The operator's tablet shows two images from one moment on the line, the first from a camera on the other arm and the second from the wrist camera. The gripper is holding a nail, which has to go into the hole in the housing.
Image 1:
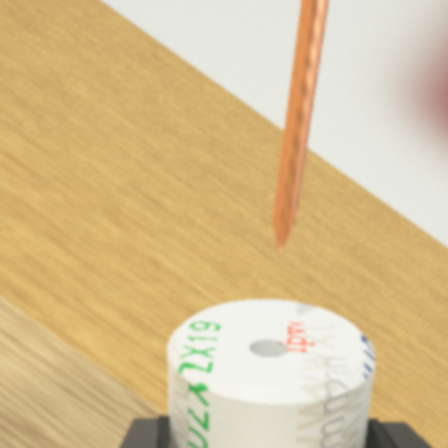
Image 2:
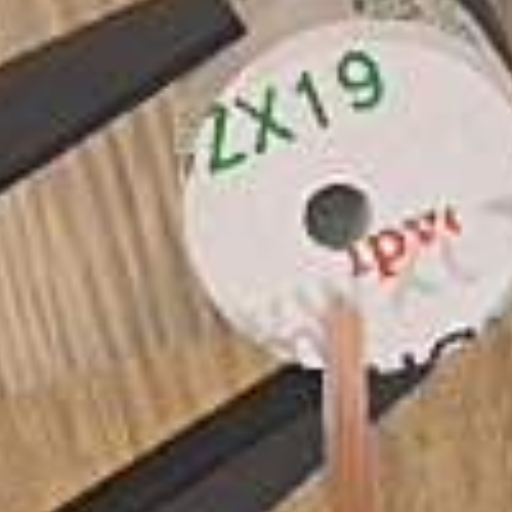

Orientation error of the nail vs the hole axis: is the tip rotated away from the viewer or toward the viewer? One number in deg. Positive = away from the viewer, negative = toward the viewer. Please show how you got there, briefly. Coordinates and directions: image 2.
Tip at (339, 293)
30 mm back along its center line: (350, 491)
If it were straight, that would be at (382, 447)
The difference has a component of 34.4 px away from the viewer
At about 14.33 px/mm, that's 34.4 / 14.33 = 2.4 mm
Its back end leans asin(2.4 / 30) = 5° that way, so its tip points toward the viewer
Final answer: -5

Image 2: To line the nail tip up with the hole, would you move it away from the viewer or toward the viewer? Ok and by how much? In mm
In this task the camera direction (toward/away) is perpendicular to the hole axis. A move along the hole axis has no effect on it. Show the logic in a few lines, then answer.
Image 2: tip at (339, 293), hole at (337, 216)
Image 1: tip at (279, 251), hole at (268, 348)
Let g be the gap along the axis, d the offset away from image 2's camera, and s the offset to the right in image 2
s ≈ -1.5 mm
In image 2 it looks 5.6 mm out along the axis: 0.31 g + 0.95 d + 0.01 s = 5.6
In image 1 it looks 13.0 mm out along the axis: 0.88 g - 0.06 d + 0.48 s = 13.0
Solving: g = 15.6 mm, d = 0.8 mm
Final answer: 0.8 mm toward

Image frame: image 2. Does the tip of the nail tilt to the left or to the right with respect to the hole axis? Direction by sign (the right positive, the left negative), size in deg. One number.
5
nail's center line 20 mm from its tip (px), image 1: (300, 101)
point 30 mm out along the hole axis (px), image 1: (281, 140)
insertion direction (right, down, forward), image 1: [0.01, 0.86, 0.50]
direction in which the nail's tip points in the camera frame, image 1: [-0.04, 0.80, 0.59]
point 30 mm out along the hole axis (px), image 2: (376, 343)
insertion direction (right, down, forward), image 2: [0.03, -0.39, 0.92]
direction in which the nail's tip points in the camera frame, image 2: [0.09, -0.49, 0.87]
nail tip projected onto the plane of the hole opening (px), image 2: (322, 231)
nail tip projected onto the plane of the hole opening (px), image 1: (272, 353)

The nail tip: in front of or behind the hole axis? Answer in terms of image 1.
in front

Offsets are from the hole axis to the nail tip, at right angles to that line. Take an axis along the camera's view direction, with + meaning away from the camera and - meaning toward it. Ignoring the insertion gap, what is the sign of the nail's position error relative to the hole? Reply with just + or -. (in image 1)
-
